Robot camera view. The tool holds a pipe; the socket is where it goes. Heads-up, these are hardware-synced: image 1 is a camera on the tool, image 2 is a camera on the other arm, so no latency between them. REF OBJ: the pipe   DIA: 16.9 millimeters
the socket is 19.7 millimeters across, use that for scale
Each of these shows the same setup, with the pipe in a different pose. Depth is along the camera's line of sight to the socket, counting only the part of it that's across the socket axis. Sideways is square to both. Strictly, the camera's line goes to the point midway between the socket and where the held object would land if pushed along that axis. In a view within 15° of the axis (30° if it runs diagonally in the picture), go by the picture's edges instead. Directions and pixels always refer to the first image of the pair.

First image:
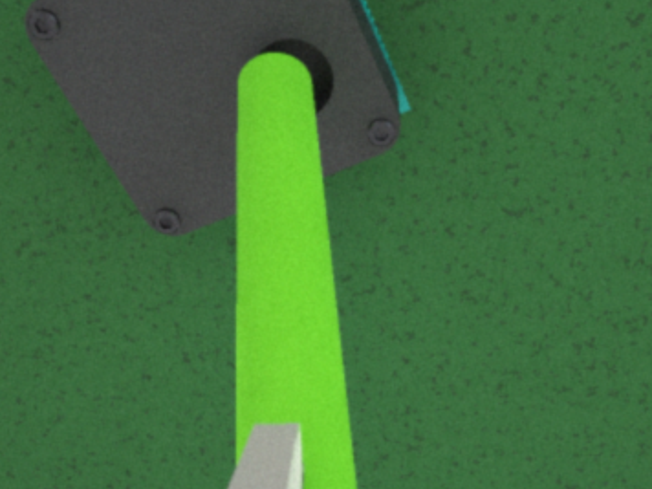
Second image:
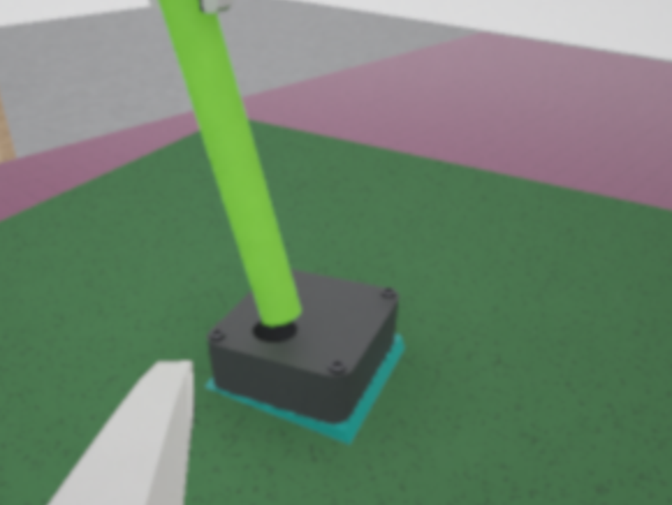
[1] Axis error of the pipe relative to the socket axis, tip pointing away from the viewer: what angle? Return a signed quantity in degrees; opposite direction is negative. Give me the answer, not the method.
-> -11
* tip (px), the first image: (275, 86)

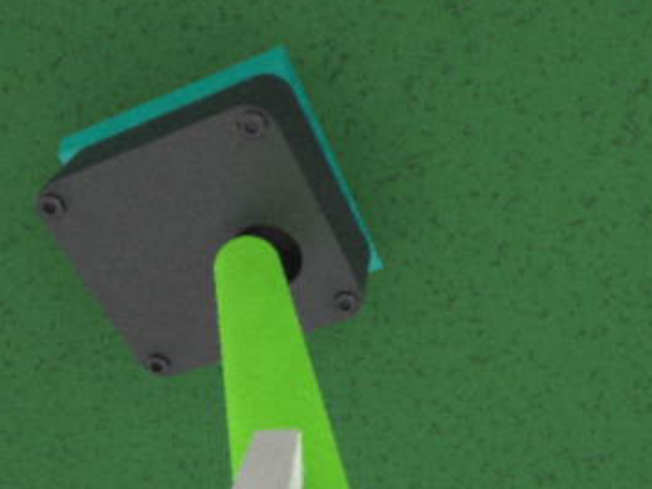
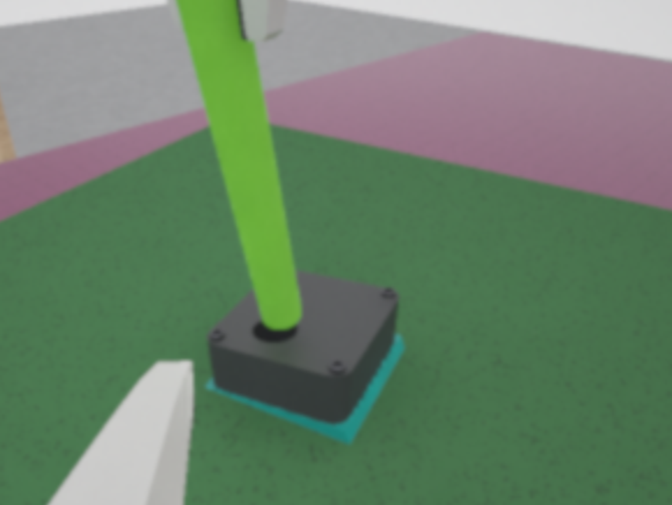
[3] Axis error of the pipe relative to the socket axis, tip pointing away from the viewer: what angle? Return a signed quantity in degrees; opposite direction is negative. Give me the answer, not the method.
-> 16
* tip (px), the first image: (247, 267)

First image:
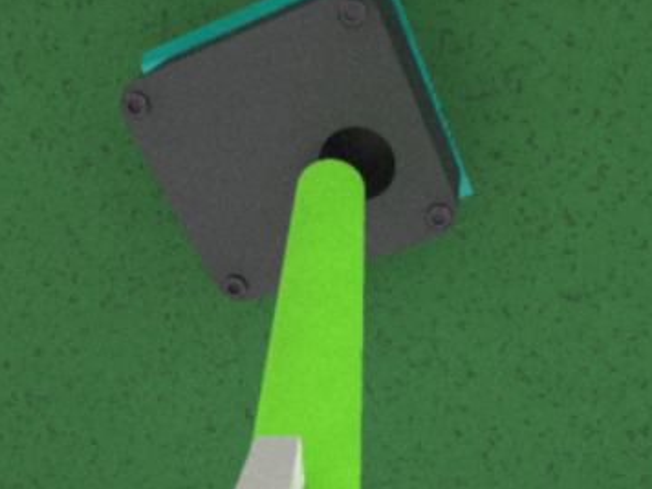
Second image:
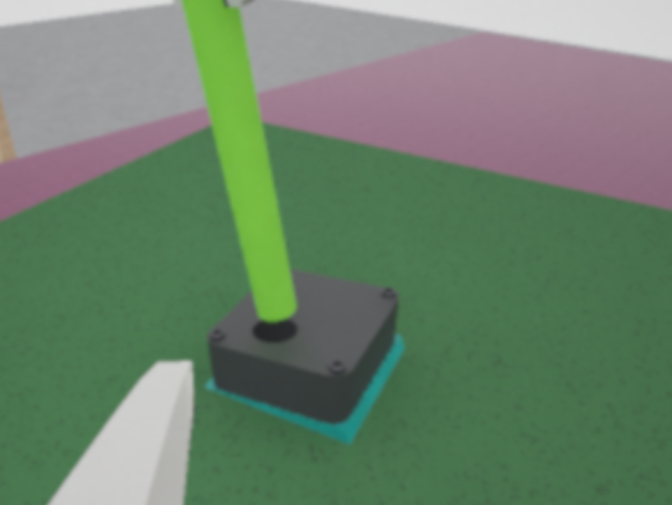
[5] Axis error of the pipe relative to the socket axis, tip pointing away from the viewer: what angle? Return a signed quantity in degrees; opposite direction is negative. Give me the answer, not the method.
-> 0
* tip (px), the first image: (330, 190)
